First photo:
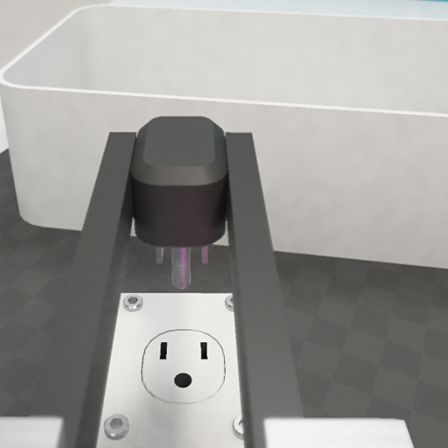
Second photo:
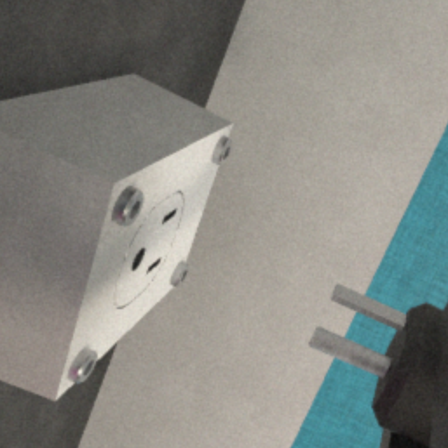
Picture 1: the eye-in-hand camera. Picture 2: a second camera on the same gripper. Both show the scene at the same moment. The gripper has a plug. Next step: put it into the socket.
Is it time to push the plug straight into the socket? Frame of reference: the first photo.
Yes. It's lined up and straight, so slide it straight in.
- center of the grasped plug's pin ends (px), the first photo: (182, 269)
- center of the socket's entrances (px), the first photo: (183, 364)
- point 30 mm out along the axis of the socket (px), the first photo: (182, 289)
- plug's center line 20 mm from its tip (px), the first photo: (181, 209)
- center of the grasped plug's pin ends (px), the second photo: (318, 323)
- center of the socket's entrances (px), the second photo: (151, 249)
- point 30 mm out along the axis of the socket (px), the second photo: (286, 309)
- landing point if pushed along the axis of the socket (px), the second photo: (151, 249)
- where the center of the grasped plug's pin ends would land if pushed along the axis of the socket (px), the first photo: (183, 364)
